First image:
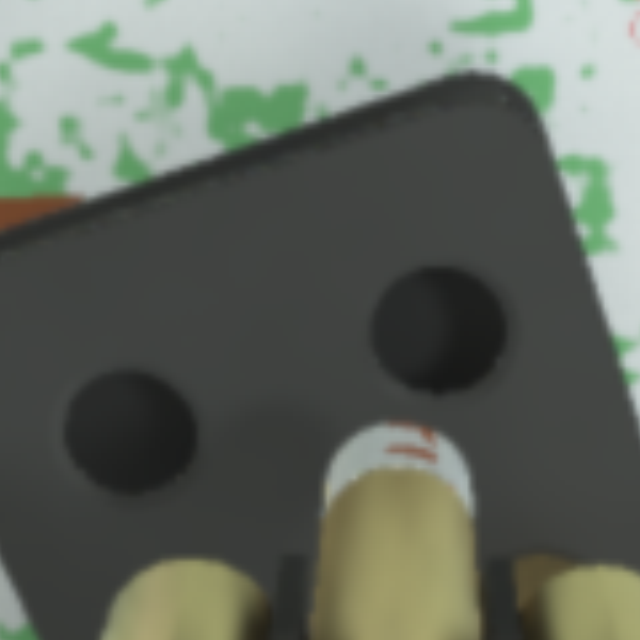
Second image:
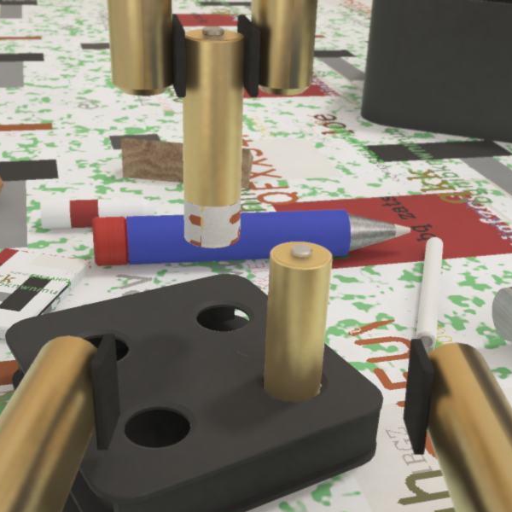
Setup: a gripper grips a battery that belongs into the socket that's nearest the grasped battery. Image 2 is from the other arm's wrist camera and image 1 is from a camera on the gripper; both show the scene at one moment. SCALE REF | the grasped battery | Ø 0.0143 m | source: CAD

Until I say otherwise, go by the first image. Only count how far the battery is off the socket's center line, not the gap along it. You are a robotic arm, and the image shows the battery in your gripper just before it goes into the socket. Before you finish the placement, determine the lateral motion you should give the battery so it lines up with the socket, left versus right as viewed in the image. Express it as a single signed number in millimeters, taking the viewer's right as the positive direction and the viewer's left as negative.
+4 mm
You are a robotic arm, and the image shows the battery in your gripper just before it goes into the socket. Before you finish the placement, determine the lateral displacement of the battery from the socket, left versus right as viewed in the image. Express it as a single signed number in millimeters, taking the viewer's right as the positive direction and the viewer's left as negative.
-4 mm
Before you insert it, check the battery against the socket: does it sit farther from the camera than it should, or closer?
Farther
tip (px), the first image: x=398, y=489
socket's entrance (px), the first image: x=438, y=334
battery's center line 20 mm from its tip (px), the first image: x=396, y=575
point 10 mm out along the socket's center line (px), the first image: x=439, y=364
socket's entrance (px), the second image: x=222, y=315
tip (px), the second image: x=212, y=237
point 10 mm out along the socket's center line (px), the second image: x=223, y=284
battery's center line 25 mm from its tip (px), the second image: x=212, y=142
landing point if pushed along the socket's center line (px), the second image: x=211, y=328
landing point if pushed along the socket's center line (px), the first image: x=400, y=393
